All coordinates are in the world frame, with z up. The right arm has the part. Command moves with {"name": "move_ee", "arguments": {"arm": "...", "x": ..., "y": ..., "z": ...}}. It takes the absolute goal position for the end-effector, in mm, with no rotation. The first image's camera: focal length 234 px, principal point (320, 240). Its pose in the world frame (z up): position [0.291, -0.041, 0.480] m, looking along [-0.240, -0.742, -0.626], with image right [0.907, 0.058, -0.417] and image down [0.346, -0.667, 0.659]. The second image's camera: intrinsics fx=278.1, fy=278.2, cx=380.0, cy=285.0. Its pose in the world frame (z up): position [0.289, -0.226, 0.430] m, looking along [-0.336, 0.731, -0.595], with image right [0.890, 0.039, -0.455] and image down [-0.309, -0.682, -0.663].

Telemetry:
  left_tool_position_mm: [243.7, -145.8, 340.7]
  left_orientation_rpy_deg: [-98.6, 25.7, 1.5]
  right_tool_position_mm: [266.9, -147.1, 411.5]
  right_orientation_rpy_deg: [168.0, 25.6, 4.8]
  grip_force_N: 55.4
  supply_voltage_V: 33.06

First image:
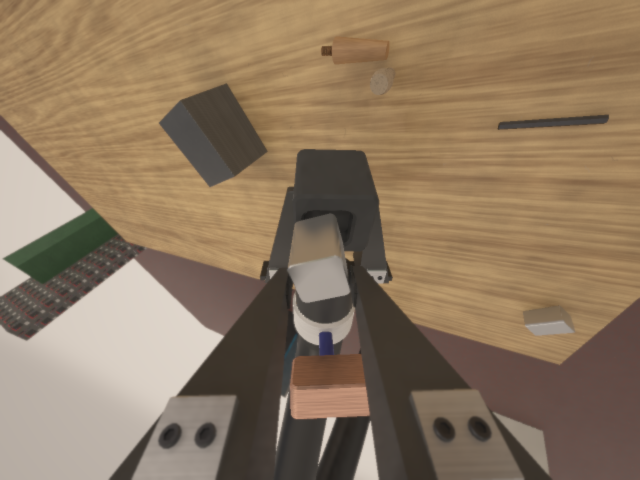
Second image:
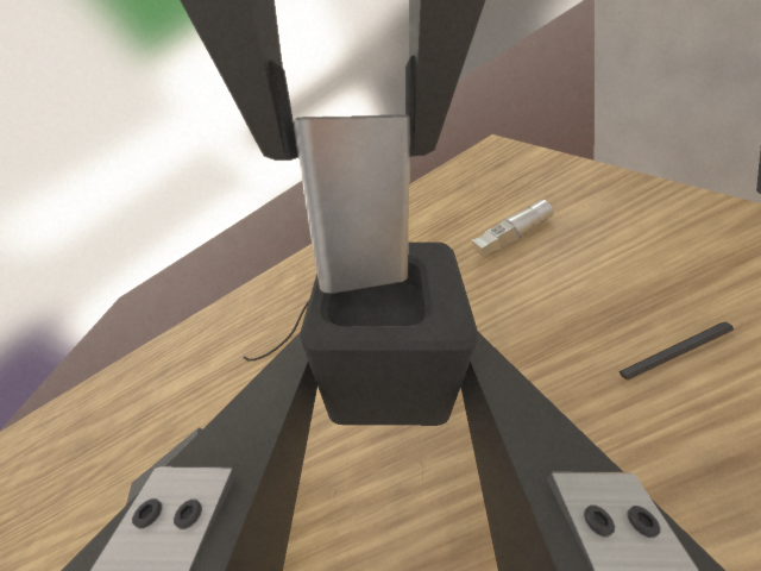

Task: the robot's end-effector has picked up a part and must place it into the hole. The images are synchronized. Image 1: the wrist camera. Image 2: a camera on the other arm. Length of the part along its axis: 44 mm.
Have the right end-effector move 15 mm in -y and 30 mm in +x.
{"name": "move_ee", "arguments": {"arm": "right", "x": 296.9, "y": -162.1, "z": 411.5}}
